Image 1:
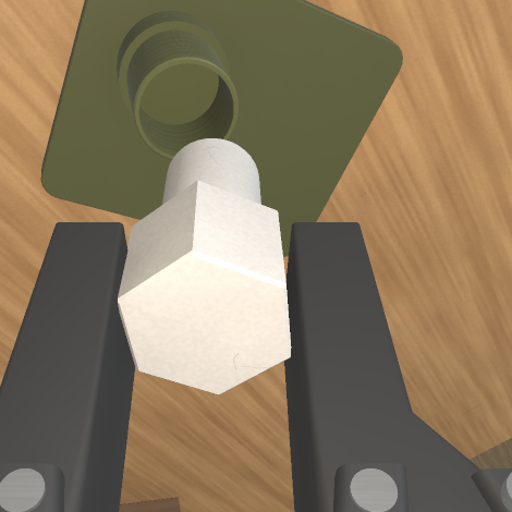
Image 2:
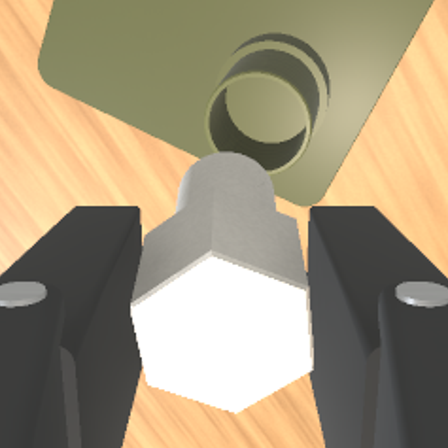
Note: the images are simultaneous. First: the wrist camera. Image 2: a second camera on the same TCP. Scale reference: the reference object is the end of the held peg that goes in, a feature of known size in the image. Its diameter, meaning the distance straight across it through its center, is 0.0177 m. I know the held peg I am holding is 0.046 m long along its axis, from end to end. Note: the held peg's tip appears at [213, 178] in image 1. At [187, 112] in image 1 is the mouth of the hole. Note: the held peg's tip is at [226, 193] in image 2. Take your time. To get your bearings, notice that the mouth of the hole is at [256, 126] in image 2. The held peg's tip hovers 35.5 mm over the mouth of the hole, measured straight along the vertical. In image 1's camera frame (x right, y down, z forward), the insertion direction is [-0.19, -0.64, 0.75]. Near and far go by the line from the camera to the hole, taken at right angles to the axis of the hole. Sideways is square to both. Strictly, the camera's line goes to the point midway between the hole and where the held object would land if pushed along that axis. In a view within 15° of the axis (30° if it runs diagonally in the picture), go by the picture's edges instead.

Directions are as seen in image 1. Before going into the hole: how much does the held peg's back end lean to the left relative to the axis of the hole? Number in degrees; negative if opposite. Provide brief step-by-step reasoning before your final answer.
Tip at [213, 178]
30 mm back along its center line: [209, 267]
If it were straight, that would be at [246, 266]
The difference has a component of 34.3 px to the left
At about 6.34 px/mm, that's 34.3 / 6.34 = 5.4 mm
Its back end leans asin(5.4 / 30) = 10° that way, so its tip points to the right
Answer: 10
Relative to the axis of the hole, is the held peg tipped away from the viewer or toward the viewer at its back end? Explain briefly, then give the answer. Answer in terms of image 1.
Tip at [213, 178]
30 mm back along its center line: [209, 267]
If it were straight, that would be at [246, 266]
The difference has a component of 10.0 px toward the viewer
At about 5.11 px/mm, that's 10.0 / 5.11 = 2.0 mm
Its back end leans asin(2.0 / 30) = 4° that way, so its tip points away from the viewer
Answer: toward
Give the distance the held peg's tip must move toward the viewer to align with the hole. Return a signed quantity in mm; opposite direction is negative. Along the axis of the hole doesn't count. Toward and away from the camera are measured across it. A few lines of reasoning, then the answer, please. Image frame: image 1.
Image 1: tip at [213, 178], hole at [187, 112]
Image 2: tip at [226, 193], hole at [256, 126]
Let g be the gap along the axis, d the offset away from image 1's camera, and s the offset to the right in image 1
s ≈ 0.4 mm
In image 1 it looks 12.9 mm out along the axis: 0.39 g + 0.92 d = 12.9
In image 2 it looks 13.5 mm out along the axis: 0.35 g - 0.7 d + 0.62 s = 13.5
Solving: g = 35.7 mm, d = -1.1 mm
Answer: -1.1
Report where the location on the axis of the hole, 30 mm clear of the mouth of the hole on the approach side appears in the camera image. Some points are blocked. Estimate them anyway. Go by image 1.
[208, 170]
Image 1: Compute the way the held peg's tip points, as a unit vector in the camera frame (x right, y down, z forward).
[0.00, -0.64, 0.76]
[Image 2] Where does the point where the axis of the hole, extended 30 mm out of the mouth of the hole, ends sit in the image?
[232, 176]
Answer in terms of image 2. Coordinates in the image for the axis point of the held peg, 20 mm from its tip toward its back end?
[225, 244]
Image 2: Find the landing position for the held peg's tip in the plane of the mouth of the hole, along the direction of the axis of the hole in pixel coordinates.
[256, 130]
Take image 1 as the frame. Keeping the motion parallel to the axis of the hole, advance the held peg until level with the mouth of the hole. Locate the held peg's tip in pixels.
[186, 107]
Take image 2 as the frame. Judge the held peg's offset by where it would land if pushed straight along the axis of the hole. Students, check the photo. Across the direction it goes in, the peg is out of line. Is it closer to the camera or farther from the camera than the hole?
Farther
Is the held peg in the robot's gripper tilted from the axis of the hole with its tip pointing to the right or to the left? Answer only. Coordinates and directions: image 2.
left
